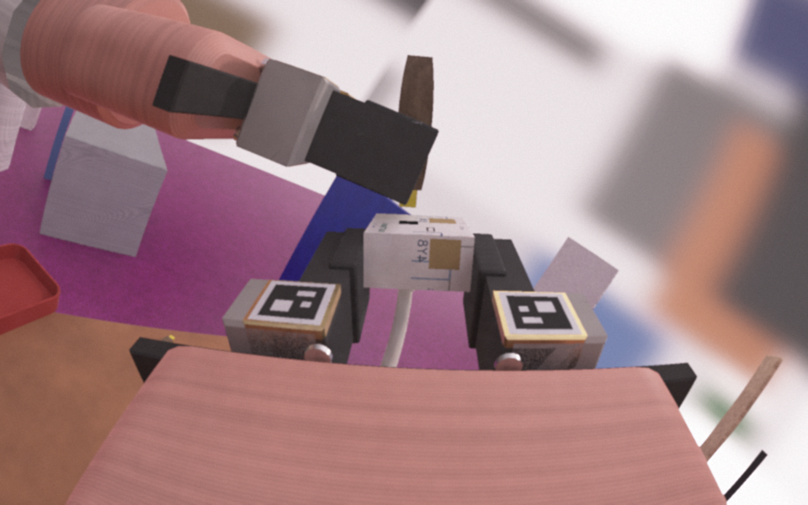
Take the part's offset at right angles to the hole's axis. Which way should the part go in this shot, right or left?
It should go right.
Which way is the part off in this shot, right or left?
It's off to the left.
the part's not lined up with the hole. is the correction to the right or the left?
to the right
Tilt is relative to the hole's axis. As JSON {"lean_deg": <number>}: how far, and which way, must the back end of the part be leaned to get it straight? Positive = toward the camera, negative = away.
{"lean_deg": -3.1}
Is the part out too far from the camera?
Yes
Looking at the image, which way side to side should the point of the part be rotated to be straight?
Right
